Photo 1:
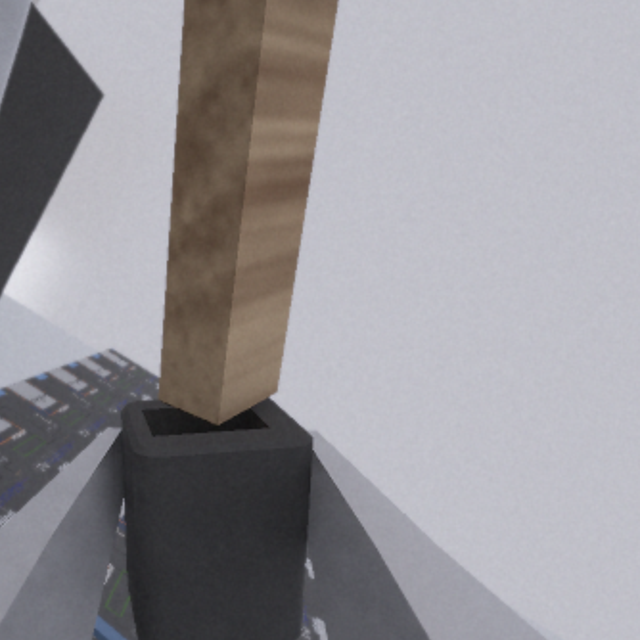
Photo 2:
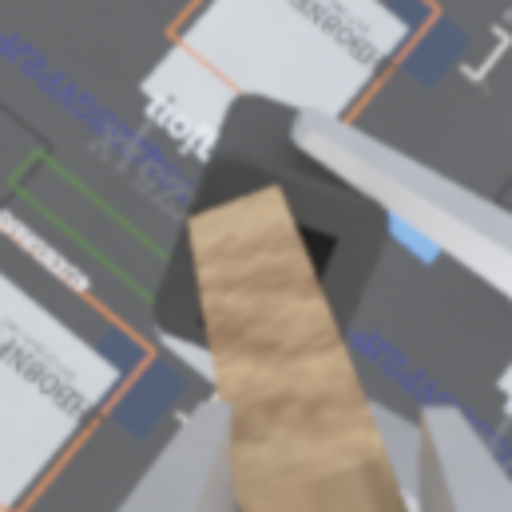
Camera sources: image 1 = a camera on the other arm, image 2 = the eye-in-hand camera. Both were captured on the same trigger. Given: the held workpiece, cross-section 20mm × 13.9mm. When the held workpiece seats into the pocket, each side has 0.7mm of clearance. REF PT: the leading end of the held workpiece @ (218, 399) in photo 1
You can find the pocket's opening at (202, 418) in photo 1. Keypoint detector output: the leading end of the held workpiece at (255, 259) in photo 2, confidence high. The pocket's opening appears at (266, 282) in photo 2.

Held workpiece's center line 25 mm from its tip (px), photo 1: (233, 272)
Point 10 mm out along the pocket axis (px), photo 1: (202, 367)
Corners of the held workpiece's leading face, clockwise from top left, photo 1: (164, 403), (220, 377), (270, 396), (216, 426)
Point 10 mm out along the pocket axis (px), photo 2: (262, 307)
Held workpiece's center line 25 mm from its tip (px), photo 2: (275, 324)
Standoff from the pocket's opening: 3 mm
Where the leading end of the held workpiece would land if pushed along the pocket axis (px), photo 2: (256, 253)
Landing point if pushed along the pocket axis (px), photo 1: (218, 412)
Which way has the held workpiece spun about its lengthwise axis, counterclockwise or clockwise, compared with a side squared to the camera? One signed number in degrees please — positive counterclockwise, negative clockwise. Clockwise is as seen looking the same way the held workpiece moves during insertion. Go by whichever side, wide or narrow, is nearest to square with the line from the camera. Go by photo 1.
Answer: -33
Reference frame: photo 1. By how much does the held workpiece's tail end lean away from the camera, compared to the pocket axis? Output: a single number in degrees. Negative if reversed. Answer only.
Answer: -8
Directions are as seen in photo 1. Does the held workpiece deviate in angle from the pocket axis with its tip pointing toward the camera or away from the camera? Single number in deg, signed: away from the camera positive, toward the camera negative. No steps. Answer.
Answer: +8
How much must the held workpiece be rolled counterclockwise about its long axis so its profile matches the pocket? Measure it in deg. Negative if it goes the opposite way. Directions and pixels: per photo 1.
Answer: -41
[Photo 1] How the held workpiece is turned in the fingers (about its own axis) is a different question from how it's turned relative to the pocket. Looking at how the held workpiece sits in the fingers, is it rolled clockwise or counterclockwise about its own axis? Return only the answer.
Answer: Counterclockwise
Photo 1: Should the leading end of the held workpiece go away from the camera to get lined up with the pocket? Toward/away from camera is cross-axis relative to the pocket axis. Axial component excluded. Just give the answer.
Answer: No
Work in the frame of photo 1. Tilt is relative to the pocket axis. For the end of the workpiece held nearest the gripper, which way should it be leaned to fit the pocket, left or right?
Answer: left
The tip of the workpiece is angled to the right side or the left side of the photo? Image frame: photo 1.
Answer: It is angled to the left side.
